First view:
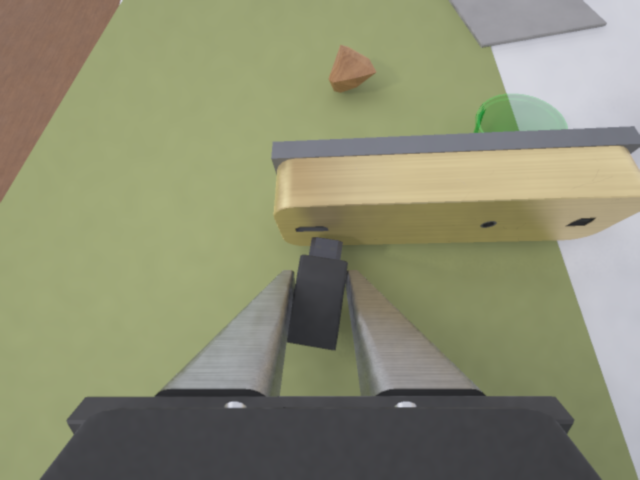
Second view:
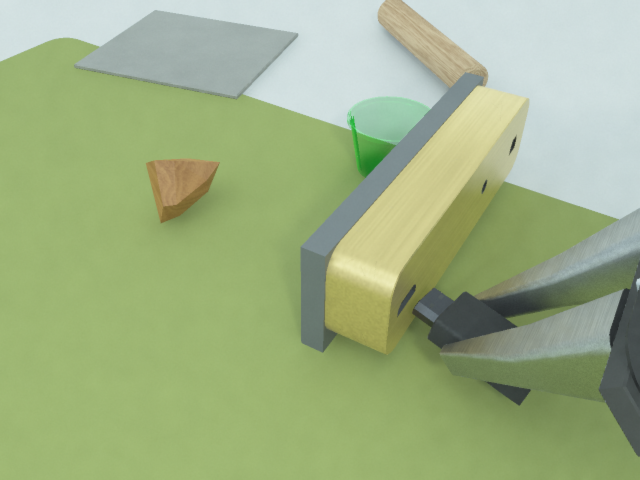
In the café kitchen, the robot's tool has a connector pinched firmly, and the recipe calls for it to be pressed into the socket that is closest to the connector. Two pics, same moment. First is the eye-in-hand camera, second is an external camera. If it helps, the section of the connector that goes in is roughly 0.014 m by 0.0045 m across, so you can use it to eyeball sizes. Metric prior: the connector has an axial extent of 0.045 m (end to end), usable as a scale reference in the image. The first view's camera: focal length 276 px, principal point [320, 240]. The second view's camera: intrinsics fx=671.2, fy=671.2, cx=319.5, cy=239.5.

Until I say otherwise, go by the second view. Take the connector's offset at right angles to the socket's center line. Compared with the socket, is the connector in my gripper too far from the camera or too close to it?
It's too far from the camera.

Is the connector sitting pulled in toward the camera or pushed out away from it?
Pushed out away from the camera, 7 mm.

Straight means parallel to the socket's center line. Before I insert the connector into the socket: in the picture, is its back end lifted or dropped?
Dropped

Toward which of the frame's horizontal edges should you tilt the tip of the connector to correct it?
Toward the bottom edge

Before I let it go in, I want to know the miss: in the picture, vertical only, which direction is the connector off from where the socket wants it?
Up

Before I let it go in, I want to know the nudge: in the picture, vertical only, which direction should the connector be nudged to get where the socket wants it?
Down

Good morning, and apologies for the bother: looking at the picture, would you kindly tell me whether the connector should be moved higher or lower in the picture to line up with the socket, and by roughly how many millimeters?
Lower, by 2 mm
